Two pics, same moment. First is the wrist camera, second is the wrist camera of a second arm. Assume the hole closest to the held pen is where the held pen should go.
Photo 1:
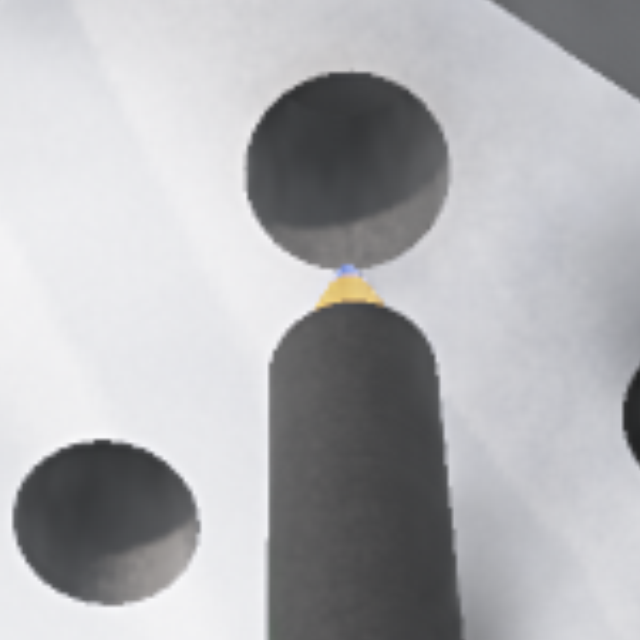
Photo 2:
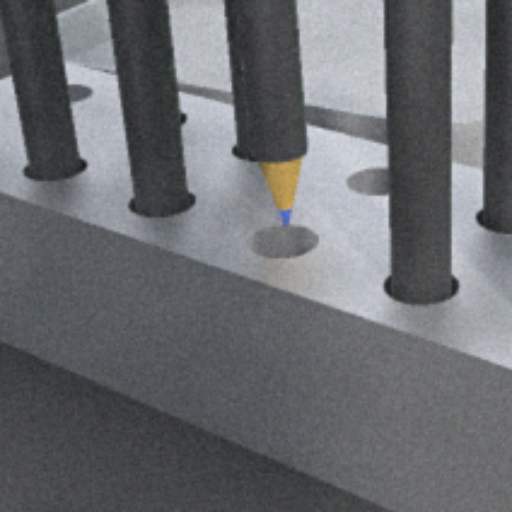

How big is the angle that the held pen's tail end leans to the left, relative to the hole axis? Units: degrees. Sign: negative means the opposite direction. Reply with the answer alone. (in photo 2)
1
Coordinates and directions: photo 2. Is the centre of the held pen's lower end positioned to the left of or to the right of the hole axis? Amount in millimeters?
0.8 mm right
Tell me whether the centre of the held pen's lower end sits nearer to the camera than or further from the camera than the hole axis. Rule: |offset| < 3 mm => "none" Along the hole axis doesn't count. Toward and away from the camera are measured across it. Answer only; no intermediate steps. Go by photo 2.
Further
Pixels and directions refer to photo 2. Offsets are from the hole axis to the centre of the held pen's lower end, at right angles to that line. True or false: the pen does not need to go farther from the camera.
True
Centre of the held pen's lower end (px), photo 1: (347, 271)
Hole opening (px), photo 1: (347, 173)
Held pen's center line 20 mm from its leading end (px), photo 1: (354, 418)
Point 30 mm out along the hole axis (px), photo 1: (349, 394)
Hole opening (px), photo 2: (283, 241)
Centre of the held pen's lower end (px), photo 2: (286, 224)
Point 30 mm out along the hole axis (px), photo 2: (271, 88)
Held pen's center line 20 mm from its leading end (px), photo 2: (277, 126)
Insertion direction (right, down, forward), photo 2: [0.02, 0.86, 0.50]
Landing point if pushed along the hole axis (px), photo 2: (286, 225)
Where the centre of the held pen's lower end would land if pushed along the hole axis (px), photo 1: (347, 270)
